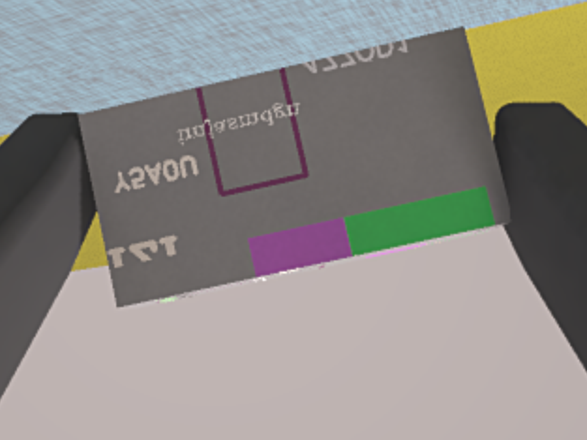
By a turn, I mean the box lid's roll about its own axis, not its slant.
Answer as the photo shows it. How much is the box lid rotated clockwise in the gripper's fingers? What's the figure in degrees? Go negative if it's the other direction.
-12
